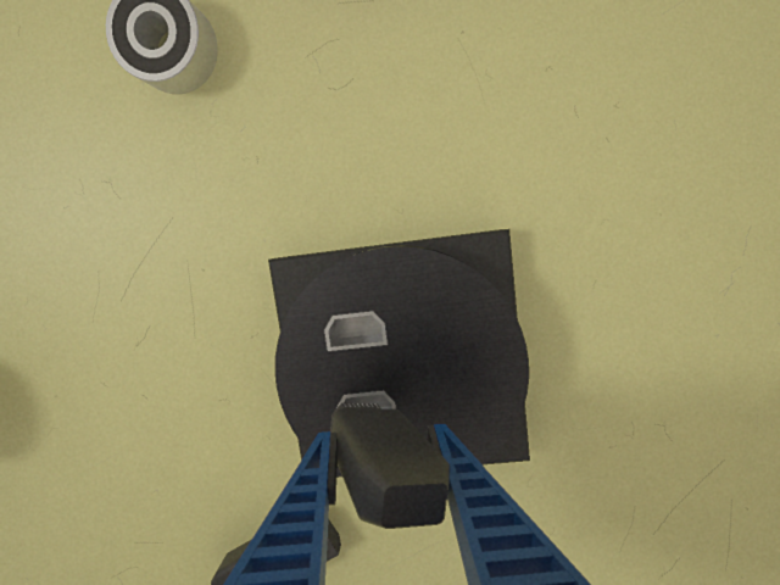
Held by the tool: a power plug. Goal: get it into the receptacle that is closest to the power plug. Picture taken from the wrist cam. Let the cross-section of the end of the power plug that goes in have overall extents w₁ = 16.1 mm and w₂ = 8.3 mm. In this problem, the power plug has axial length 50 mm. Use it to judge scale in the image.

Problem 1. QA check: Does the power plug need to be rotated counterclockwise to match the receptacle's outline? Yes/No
Yes
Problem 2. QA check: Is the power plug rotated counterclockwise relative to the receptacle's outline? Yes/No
No
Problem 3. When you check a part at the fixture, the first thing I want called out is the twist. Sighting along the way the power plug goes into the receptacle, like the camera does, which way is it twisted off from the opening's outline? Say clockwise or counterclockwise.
clockwise
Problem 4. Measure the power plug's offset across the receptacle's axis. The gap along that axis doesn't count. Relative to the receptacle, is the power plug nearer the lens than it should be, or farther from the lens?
Farther
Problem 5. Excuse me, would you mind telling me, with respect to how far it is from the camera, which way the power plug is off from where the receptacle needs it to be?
Too far from the camera
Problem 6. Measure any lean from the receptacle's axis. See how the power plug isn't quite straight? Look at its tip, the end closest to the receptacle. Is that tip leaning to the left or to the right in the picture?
Left
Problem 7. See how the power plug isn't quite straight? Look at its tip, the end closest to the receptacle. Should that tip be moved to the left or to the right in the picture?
Right
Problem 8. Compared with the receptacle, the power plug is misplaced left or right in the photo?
Left
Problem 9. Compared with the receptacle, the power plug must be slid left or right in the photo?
Right
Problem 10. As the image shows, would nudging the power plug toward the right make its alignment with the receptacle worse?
No
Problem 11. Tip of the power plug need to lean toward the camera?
Yes
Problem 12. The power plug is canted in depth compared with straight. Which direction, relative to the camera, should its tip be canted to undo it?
Toward the camera
